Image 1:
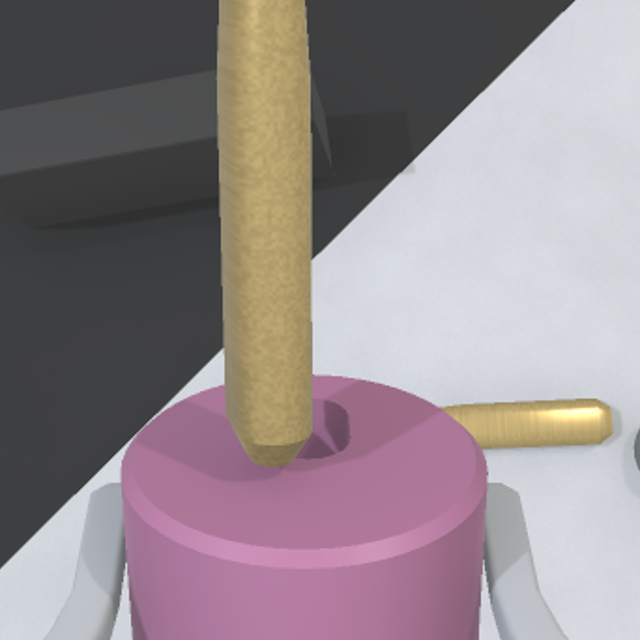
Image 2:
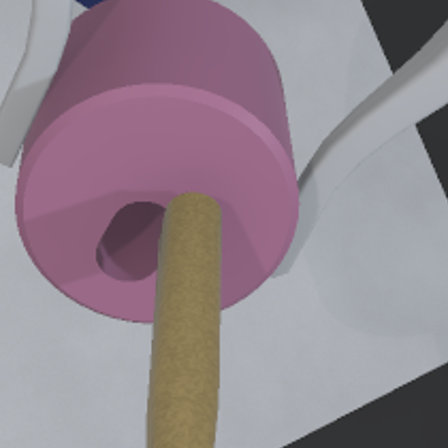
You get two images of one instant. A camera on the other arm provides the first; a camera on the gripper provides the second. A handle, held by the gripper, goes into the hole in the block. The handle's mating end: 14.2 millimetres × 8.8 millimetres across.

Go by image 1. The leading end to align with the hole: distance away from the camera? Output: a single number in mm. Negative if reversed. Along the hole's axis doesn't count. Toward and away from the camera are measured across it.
+9.8
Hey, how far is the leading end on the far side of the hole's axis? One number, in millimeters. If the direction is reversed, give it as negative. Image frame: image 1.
-9.8
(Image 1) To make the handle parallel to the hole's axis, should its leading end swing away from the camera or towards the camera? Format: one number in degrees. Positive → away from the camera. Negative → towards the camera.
+5
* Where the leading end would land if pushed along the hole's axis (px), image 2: (190, 206)
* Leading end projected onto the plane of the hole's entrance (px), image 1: (269, 467)
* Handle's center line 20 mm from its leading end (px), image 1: (266, 292)
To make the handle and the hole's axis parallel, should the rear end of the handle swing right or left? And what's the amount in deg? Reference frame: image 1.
0 degrees
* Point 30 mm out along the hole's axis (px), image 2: (132, 358)
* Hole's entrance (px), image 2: (136, 242)
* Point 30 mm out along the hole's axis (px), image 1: (306, 203)
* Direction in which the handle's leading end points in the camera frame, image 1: [0.02, 0.96, 0.28]
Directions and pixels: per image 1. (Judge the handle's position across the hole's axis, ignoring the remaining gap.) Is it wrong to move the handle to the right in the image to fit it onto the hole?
No
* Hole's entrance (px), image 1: (307, 427)
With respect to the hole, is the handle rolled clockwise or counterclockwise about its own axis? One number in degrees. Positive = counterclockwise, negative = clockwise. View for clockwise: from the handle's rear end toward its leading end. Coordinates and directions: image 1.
+18
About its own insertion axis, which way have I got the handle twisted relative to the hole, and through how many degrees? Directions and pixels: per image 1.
Counterclockwise, through 18 degrees.
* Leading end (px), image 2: (191, 213)
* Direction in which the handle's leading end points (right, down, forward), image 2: [0.08, -0.66, 0.75]
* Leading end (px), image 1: (268, 451)
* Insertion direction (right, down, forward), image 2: [0.05, -0.60, 0.80]
